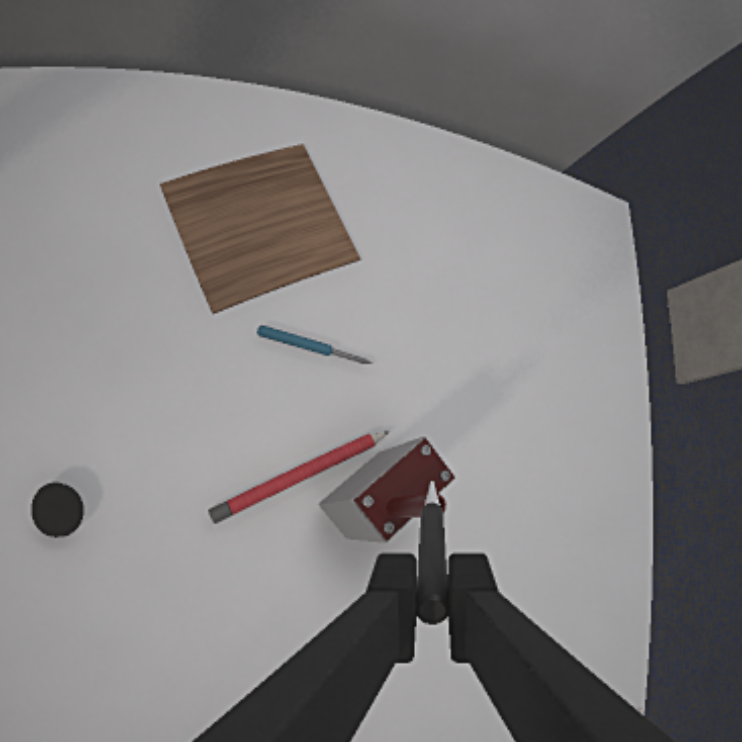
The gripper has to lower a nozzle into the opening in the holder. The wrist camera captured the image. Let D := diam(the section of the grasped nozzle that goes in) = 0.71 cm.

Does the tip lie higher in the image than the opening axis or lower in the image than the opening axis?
Higher
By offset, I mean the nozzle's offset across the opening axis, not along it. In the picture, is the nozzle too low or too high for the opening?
It's too high in the picture.
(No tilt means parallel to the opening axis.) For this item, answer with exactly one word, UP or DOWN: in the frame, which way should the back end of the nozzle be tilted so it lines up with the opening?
UP
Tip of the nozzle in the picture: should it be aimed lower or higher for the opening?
lower
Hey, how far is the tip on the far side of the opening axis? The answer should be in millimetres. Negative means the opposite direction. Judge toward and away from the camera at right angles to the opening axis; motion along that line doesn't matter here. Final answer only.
-8.9
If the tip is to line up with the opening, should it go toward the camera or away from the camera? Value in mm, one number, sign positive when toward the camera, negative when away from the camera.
-8.9
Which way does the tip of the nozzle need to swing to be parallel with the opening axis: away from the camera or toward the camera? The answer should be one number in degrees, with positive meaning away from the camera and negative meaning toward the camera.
-27
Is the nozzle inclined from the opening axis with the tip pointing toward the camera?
No
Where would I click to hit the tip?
(432, 482)
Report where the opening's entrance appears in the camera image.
(435, 505)
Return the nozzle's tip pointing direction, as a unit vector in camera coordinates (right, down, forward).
[-0.01, -0.24, 0.97]
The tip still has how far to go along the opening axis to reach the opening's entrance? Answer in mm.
17.3 mm
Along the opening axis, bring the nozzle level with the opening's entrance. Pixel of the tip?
(417, 484)
